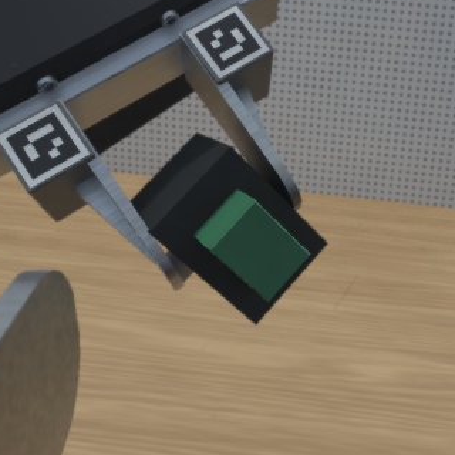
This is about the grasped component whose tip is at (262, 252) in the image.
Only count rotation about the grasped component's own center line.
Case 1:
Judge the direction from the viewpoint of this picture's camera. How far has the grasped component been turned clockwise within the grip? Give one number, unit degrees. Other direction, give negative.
-15

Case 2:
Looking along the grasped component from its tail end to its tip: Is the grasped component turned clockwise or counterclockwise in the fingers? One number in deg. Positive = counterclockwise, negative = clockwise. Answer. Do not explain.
-15

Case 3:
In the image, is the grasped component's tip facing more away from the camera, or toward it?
toward
